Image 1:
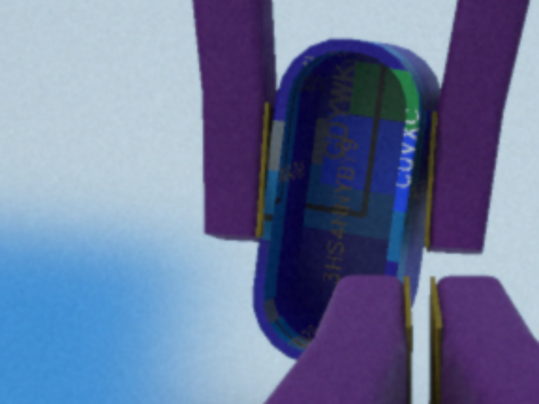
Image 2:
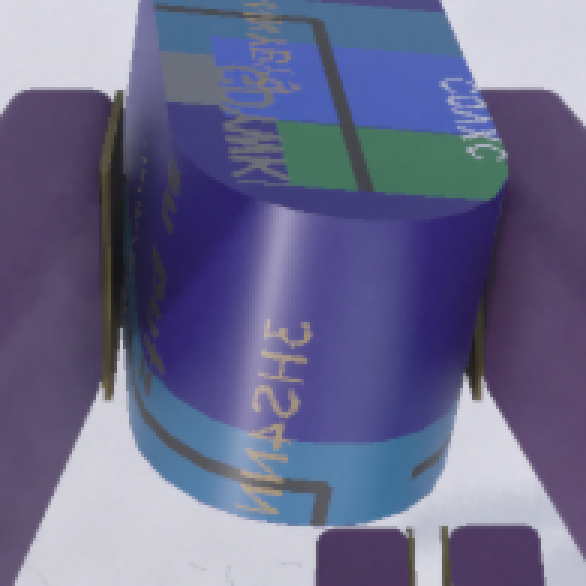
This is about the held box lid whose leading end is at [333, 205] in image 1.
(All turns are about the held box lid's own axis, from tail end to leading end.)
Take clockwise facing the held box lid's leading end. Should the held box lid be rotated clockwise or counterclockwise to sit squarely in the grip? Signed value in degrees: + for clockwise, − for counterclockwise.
-5

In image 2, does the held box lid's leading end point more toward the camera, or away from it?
away

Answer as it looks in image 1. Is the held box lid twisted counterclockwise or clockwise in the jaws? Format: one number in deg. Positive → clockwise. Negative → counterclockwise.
5

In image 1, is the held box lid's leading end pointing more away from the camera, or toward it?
toward

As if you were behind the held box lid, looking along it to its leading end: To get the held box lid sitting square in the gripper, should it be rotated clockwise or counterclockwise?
clockwise

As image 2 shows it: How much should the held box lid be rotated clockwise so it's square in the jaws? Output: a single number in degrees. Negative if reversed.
5
